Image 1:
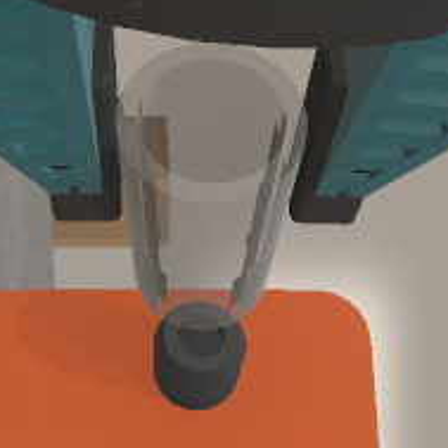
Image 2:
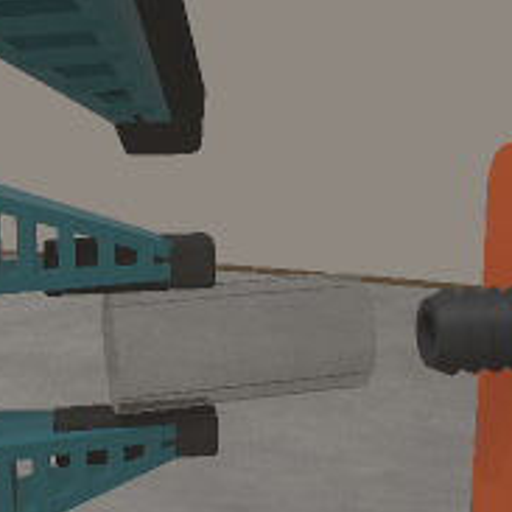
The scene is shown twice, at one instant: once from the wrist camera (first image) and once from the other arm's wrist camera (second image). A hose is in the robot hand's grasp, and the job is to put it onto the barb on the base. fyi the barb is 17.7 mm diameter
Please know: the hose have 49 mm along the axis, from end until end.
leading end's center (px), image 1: (200, 267)
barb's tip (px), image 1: (201, 335)
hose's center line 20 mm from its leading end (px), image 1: (204, 218)
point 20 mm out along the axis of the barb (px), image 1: (207, 291)
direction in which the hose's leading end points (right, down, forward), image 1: [0.02, 0.20, 0.98]
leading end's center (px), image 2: (355, 329)
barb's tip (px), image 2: (427, 332)
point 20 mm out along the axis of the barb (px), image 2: (329, 337)
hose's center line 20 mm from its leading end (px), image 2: (259, 338)
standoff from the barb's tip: 12 mm
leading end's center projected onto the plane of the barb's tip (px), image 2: (413, 326)
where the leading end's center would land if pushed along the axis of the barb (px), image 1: (197, 296)

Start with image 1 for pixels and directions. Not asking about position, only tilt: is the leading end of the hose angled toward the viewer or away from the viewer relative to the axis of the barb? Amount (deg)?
4 degrees away

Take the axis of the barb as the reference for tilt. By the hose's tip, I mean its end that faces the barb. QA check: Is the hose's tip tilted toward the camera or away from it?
The tip is tilted 4° away from the camera.

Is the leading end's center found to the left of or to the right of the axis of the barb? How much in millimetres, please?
2 mm left

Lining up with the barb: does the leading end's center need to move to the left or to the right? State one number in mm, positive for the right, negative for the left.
2

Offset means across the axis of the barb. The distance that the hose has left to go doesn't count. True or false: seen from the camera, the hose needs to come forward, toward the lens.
True

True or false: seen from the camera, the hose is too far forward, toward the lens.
False

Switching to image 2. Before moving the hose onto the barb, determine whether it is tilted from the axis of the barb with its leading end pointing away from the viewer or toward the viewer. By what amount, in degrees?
4 degrees away

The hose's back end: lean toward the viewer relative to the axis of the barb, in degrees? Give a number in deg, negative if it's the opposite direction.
4

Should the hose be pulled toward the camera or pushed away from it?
pulled

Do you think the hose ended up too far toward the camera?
No
